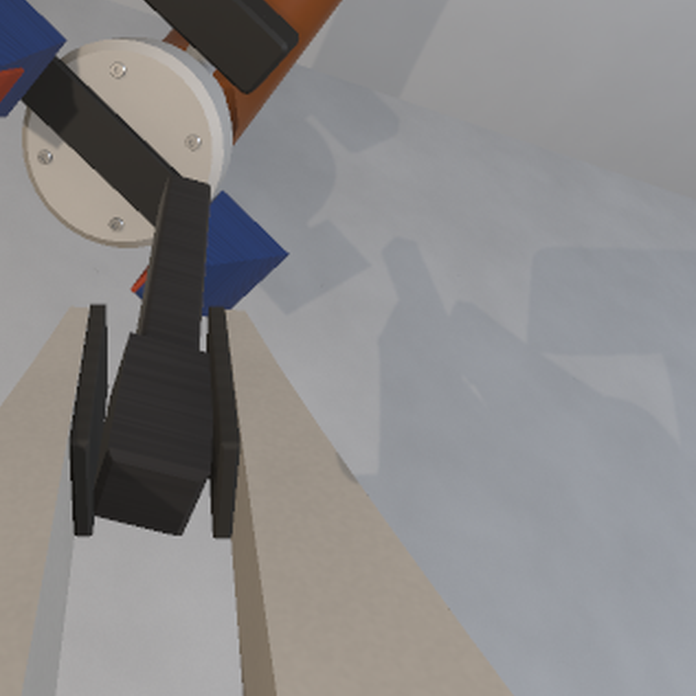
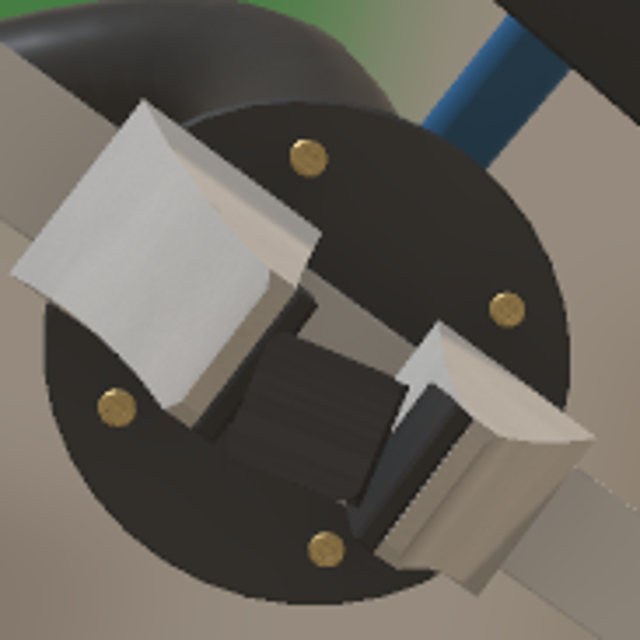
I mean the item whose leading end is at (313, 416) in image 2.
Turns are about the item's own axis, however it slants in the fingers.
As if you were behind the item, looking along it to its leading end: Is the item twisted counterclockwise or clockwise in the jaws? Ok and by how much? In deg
Clockwise, 14°
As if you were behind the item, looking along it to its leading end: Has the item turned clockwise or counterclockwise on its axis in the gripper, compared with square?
Clockwise
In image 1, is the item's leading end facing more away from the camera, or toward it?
Away
